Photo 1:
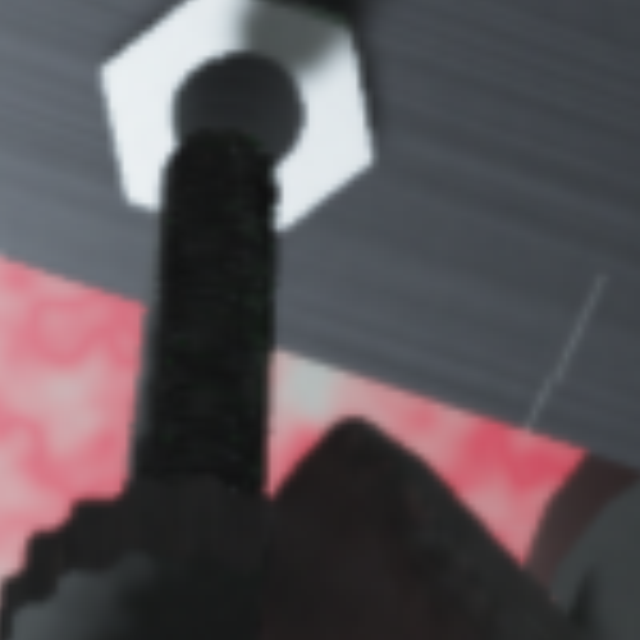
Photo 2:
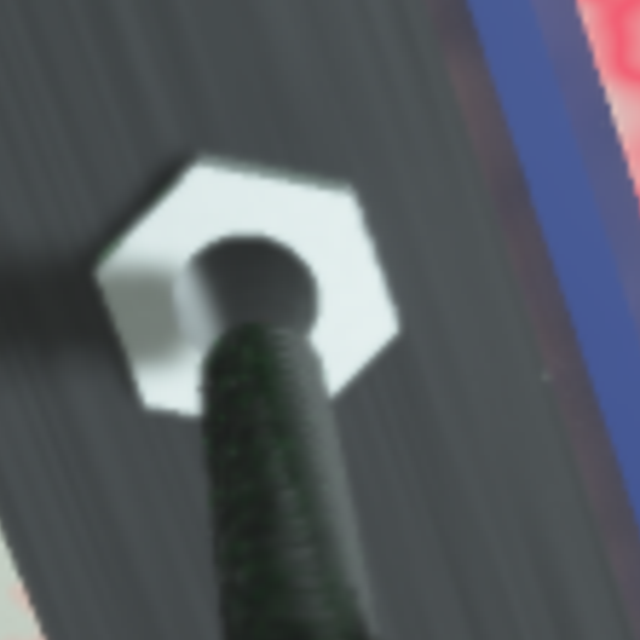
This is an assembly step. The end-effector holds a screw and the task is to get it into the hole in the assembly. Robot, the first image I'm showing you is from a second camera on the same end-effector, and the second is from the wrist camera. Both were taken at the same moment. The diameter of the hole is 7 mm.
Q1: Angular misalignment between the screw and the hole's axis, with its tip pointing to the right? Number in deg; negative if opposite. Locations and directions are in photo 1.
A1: 2.7
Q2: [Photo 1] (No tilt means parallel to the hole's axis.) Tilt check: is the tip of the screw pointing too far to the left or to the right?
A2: right
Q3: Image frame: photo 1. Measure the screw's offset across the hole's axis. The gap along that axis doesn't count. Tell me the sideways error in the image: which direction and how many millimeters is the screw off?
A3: Left, 1 mm
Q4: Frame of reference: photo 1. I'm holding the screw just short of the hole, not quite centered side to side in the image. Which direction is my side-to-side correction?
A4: Rightward.
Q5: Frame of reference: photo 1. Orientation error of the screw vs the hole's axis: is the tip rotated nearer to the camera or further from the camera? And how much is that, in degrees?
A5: Nearer, 3.9°
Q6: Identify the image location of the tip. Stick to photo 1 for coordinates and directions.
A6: (220, 177)
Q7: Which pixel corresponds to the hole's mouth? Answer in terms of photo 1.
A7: (237, 115)
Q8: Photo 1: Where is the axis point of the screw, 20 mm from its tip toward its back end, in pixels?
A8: (202, 396)
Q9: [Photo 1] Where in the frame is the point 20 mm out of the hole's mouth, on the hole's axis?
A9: (244, 287)
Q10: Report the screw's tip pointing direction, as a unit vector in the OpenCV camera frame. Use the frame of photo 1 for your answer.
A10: [0.05, -0.41, 0.91]
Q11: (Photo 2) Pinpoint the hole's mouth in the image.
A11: (246, 301)
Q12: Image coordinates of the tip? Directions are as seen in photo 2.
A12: (260, 377)
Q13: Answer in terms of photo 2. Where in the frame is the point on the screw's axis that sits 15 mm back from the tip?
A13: (283, 530)
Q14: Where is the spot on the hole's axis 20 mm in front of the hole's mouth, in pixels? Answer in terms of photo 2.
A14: (235, 495)
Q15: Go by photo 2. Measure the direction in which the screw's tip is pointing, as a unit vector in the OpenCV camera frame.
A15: [-0.08, -0.34, 0.94]
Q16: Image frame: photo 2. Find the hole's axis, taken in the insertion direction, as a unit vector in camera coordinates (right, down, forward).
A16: [0.00, -0.35, 0.94]
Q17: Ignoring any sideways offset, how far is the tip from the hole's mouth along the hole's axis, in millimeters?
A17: 7 mm
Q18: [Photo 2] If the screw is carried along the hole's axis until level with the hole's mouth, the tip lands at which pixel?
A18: (264, 312)
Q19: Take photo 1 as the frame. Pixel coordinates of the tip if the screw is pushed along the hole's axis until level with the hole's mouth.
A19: (218, 120)
